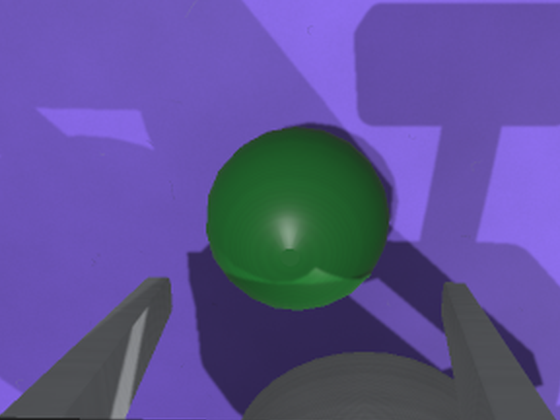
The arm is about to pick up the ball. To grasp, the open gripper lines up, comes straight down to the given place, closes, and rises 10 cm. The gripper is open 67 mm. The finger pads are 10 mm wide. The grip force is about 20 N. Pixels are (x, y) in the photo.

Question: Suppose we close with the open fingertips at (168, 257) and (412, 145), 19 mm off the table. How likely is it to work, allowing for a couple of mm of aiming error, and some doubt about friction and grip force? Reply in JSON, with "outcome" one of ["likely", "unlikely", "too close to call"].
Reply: {"outcome": "likely"}
